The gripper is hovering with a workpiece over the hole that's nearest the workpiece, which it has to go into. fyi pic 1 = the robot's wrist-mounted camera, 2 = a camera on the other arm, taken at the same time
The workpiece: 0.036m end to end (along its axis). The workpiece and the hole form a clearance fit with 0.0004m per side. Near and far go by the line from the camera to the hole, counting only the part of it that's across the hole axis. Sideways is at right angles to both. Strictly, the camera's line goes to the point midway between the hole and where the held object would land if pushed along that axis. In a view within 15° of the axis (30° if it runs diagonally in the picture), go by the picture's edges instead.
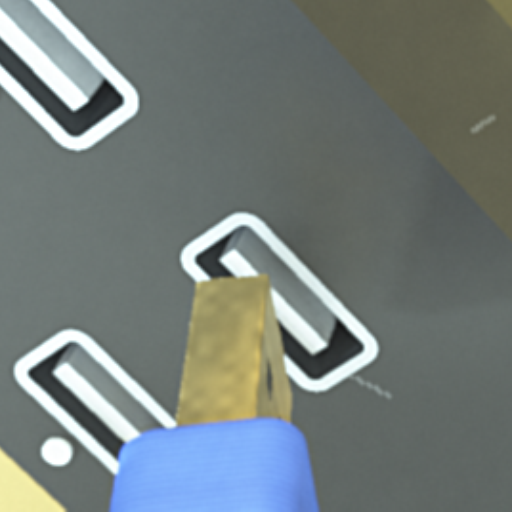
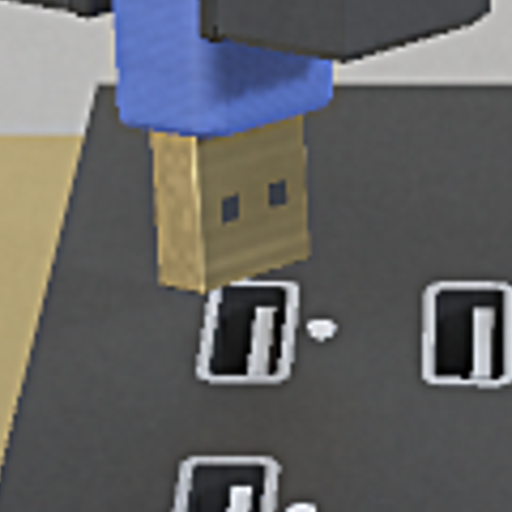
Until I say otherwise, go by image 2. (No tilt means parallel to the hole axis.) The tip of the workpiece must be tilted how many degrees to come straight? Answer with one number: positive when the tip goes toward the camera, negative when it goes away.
-15.2°
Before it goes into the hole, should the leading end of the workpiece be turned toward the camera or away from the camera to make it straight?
away
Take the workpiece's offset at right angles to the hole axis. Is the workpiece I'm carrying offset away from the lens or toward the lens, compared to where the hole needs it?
It's offset toward the lens.
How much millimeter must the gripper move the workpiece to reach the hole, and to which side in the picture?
0.8 mm to the right
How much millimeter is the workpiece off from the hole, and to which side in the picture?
0.8 mm to the left
